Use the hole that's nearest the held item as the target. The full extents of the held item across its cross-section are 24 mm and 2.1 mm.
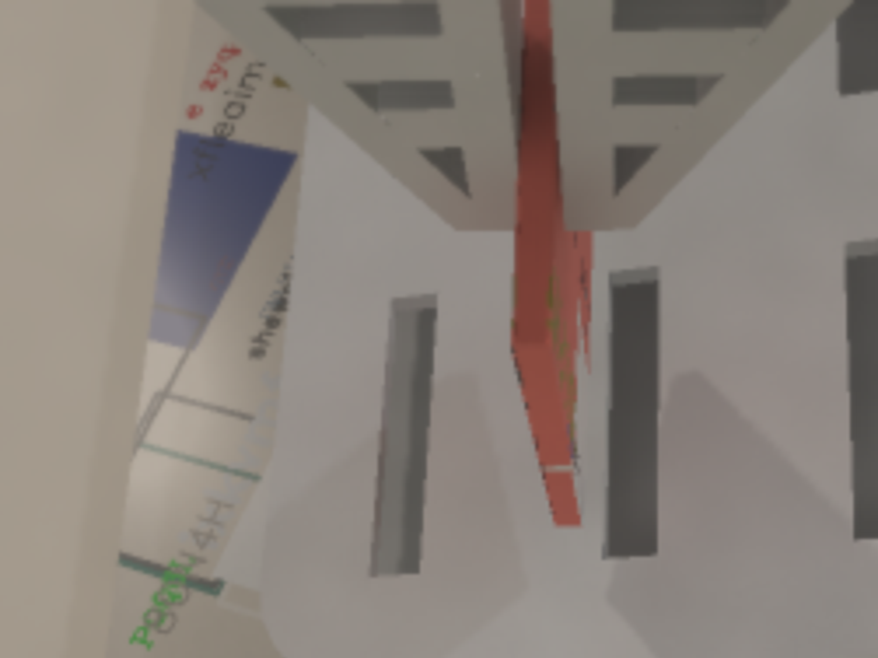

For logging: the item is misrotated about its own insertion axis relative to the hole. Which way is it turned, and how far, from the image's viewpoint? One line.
clockwise 2.0 degrees
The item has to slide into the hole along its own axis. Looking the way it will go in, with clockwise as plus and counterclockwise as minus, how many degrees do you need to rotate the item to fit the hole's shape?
-2.0°
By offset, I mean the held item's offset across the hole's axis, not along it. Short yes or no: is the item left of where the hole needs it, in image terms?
Yes
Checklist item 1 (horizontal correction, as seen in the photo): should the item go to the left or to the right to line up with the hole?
Right
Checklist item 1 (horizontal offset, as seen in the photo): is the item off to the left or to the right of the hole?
Left
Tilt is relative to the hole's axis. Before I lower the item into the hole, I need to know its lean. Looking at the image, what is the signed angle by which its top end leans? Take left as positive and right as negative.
-3.4°
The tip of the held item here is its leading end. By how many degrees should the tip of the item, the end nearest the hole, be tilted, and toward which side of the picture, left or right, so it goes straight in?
3.4° to the right
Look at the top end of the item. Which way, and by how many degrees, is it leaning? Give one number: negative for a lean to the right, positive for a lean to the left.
-3.4°
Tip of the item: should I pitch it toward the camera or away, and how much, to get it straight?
Toward, 14.7°
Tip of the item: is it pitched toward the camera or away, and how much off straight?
Away, 14.7°
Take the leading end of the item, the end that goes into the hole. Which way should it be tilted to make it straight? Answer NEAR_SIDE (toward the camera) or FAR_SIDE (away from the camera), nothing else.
NEAR_SIDE
